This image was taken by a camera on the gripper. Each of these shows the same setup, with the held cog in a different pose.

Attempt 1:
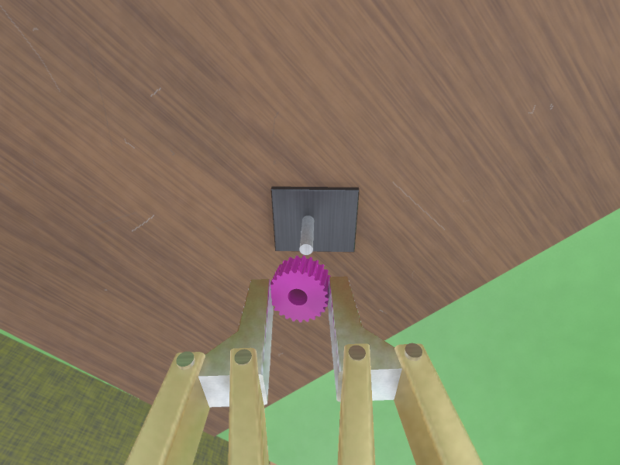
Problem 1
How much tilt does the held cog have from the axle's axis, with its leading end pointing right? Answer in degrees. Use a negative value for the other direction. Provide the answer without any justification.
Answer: +7.7
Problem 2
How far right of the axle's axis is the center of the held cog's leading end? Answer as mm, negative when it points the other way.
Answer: -0.4
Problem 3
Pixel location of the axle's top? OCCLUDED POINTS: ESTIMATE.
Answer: (306, 249)
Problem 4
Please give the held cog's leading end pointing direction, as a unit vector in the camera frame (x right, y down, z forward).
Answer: [0.15, -0.41, 0.90]

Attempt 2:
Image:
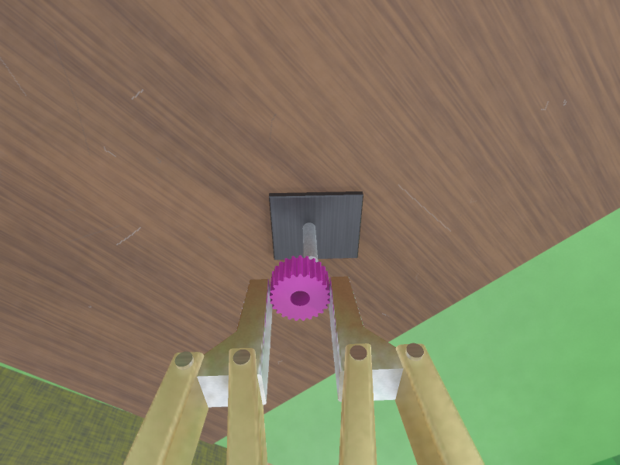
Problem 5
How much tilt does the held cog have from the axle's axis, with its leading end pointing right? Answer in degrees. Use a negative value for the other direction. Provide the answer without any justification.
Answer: +0.1
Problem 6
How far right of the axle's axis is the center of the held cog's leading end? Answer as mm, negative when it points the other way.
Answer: -4.4
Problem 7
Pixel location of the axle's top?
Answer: (310, 261)
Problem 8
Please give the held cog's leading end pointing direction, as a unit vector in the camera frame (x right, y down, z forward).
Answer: [-0.03, -0.53, 0.85]
